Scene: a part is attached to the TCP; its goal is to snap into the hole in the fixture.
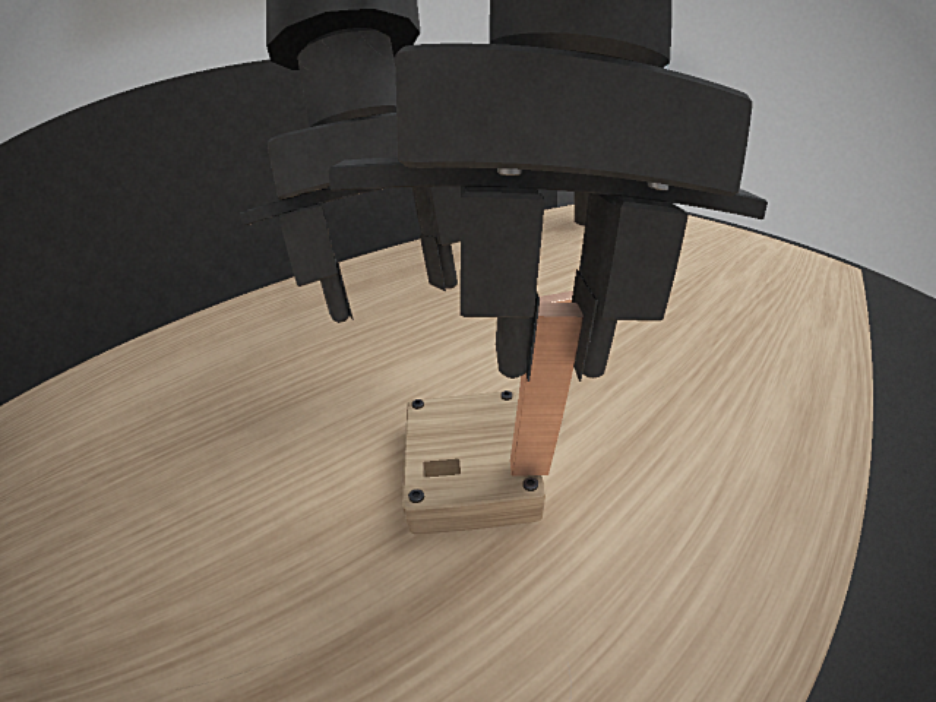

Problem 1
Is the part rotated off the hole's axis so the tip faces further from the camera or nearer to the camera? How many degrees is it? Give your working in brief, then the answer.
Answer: If it were straight, the part would be seen about 43° from end-on
It's seen about 40° from end-on
Its upper end leans 43 - 40 = 3° nearer to the camera, so its tip points further from the camera
So: 3° further
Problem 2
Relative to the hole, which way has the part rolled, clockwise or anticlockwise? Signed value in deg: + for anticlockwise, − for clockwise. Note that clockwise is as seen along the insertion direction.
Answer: -4
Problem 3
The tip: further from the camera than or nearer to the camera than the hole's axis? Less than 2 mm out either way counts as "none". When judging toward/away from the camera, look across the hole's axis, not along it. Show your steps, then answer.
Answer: Tip at (529, 467), hole at (441, 467)
Gap along the axis ≈ 2.4 mm
Pushed straight in, it lands at (528, 471)
Its miss has a component of 7.2 px nearer to the camera
Scale that way ≈ 1.86 px/mm
Offset = 7.2 / 1.86 = 3.9 mm
So: nearer
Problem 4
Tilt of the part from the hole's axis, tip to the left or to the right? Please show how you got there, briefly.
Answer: Tip at (529, 467)
50 mm back along its center line: (547, 362)
If it were straight, that would be at (535, 357)
The difference has a component of 11.5 px to the right
At about 3.17 px/mm, that's 11.5 / 3.17 = 3.6 mm
Its upper end leans asin(3.6 / 50) = 4° that way, so its tip points to the left
So: left
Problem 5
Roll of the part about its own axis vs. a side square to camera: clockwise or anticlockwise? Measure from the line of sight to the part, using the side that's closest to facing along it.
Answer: anticlockwise
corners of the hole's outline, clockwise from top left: (422, 461), (459, 458), (461, 474), (422, 477)
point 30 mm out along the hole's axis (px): (433, 410)
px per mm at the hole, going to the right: 2.5
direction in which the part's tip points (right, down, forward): [-0.01, 0.83, 0.56]
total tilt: 5°
